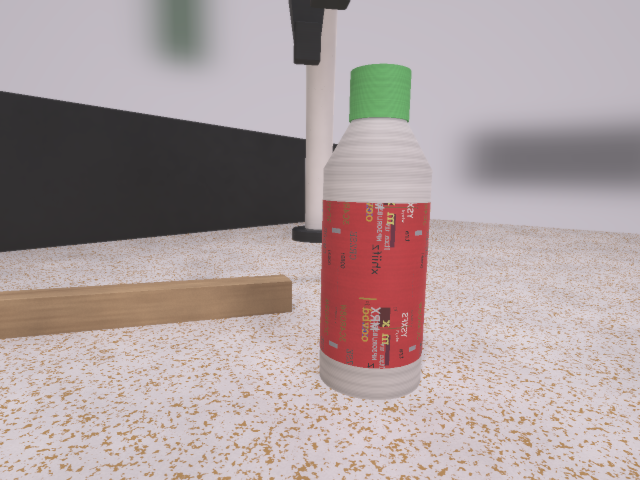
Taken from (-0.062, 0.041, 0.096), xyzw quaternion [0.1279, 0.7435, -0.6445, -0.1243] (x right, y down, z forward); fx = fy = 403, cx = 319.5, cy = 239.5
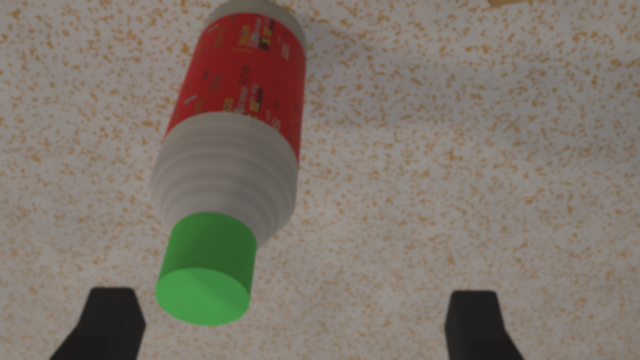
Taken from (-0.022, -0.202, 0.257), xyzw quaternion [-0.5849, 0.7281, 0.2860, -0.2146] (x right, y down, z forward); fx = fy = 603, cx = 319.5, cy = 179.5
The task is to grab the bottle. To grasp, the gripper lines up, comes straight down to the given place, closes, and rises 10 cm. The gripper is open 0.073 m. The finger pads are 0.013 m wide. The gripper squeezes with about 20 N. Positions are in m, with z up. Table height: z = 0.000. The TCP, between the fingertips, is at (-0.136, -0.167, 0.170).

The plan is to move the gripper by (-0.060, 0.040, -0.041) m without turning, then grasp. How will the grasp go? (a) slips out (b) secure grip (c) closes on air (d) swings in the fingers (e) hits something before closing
c
